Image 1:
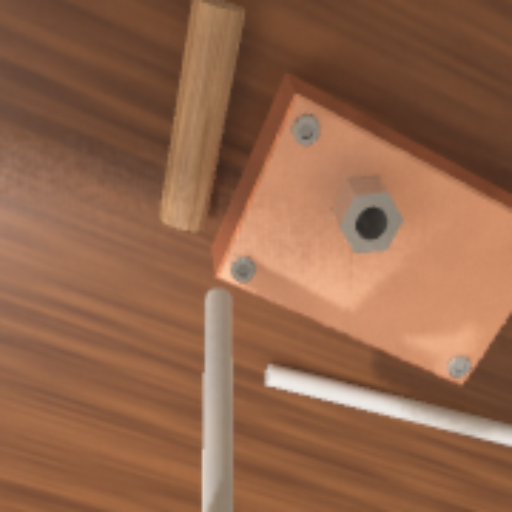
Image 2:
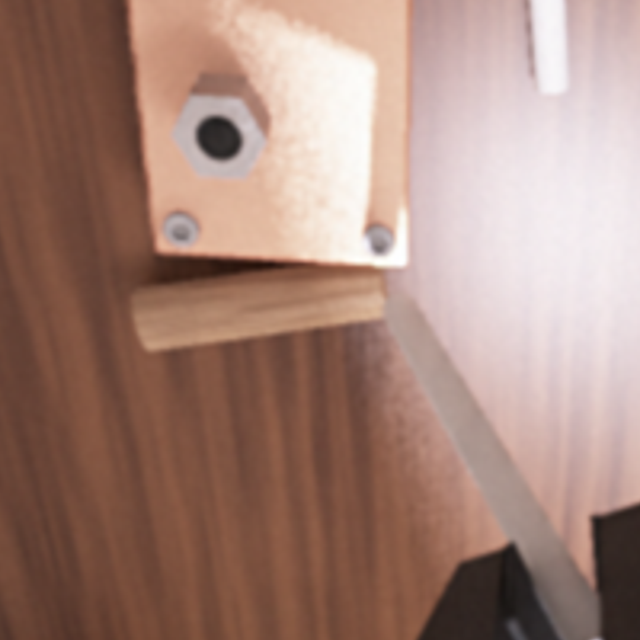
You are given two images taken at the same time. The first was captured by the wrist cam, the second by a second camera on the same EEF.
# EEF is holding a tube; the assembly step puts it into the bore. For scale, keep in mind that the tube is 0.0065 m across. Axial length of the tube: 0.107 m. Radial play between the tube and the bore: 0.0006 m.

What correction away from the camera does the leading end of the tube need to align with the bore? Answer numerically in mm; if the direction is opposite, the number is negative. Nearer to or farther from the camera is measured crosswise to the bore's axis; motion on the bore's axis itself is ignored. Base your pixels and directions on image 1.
-3.7
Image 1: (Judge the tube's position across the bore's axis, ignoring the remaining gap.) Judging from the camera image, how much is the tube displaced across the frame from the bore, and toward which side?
40.0 mm toward the left
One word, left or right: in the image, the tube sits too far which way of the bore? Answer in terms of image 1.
left
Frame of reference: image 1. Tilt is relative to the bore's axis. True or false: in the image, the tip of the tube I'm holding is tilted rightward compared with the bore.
True
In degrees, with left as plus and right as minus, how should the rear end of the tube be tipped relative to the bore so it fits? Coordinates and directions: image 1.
-7°
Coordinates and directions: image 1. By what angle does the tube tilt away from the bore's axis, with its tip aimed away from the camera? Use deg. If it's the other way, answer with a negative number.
-11
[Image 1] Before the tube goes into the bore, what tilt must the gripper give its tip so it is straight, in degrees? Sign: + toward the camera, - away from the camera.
-11°
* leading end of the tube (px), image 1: x=218, y=299
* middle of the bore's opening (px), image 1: x=371, y=223
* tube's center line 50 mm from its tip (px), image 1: x=218, y=445
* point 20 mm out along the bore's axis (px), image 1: x=386, y=255
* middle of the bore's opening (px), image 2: x=219, y=138
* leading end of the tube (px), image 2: x=399, y=309
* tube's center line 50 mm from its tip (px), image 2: x=474, y=436
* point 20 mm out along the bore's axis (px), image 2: x=204, y=181
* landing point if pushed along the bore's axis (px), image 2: x=399, y=299
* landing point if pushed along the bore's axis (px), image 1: x=217, y=292
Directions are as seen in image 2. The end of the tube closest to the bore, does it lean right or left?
It leans left.
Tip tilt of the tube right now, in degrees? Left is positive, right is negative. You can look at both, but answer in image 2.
+12°
